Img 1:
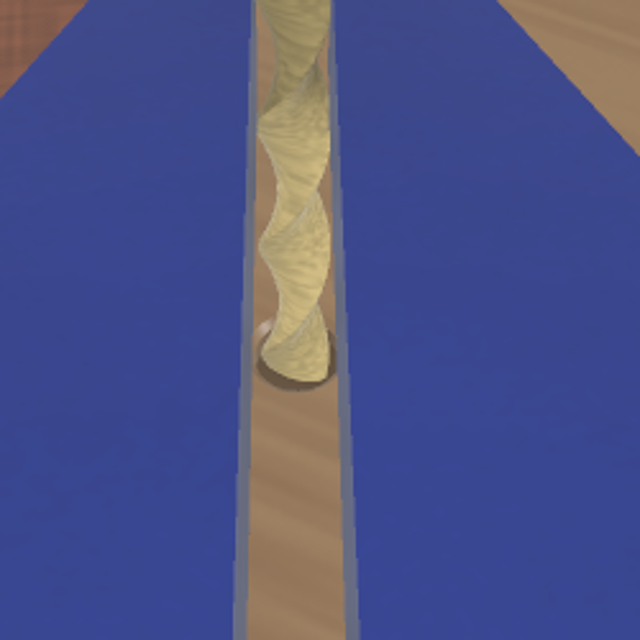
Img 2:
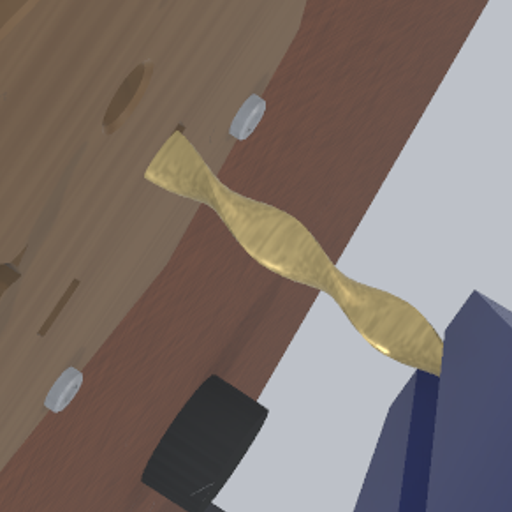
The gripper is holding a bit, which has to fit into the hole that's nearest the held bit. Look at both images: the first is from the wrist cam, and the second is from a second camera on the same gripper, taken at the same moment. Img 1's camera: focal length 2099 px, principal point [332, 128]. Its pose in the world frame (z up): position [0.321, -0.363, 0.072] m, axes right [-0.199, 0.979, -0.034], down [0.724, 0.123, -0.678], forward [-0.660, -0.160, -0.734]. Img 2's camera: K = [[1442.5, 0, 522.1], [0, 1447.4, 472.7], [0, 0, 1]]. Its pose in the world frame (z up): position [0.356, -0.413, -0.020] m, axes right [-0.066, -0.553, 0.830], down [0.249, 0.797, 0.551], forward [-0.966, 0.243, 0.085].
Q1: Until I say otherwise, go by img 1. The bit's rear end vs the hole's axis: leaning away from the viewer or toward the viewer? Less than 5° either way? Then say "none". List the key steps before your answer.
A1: If it were straight, the bit would be seen about 36° from end-on
It's seen about 35° from end-on
Its rear end leans 36 - 35 = 1° toward the viewer, so its leading end points away from the viewer
=> none

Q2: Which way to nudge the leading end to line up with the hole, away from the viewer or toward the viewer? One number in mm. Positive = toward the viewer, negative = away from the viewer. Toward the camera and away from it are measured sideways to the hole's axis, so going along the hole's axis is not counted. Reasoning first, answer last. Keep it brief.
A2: Img 1: leading end at [294, 365], hole at [297, 351]
Img 2: leading end at [160, 153], hole at [127, 97]
Let g be the gap along the axis, d the offset away from img 1's camera, and s the offset to the right in img 1
s ≈ -0.3 mm
In img 1 it looks -1.0 mm out along the axis: 0.6 g + 0.8 d = -1.0
In img 2 it looks 4.6 mm out along the axis: 0.96 g + 0.24 d + 0.12 s = 4.6
Solving: g = 6.3 mm, d = -6.0 mm
=> -6.0
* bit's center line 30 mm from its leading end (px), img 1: [293, 81]
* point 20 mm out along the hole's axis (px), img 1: [284, 176]
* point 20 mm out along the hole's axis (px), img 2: [320, 227]
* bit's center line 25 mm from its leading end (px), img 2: [401, 333]
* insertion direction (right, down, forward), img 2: [-0.83, -0.55, -0.08]
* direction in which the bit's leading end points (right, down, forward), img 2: [-0.80, -0.59, -0.08]
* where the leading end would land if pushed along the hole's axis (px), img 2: [97, 111]
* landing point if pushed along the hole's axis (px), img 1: [298, 416]
